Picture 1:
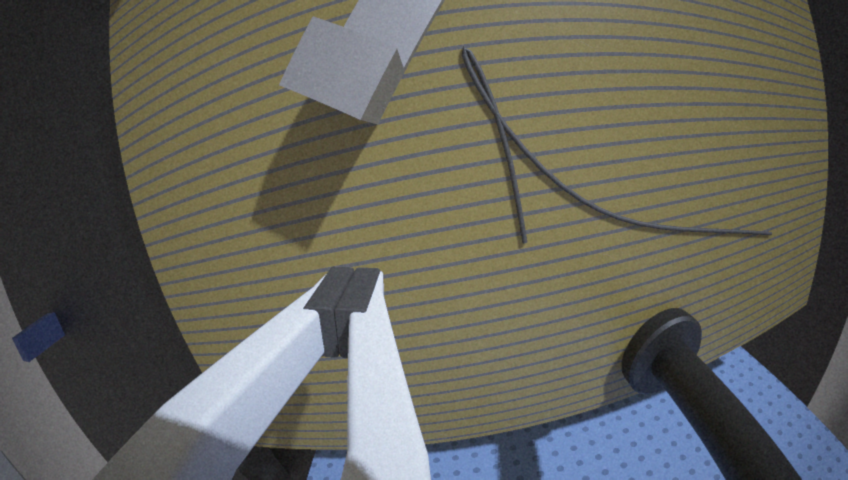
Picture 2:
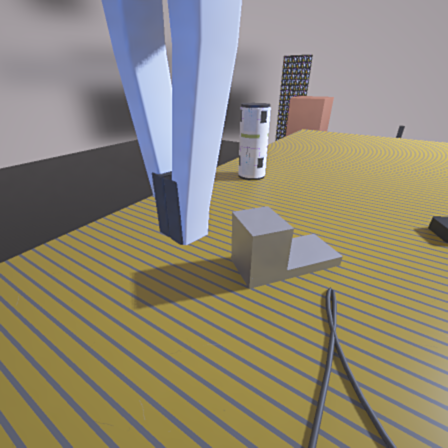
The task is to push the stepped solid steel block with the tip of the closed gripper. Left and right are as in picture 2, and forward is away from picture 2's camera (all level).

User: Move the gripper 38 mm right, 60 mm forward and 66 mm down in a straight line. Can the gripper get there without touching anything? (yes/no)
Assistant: no
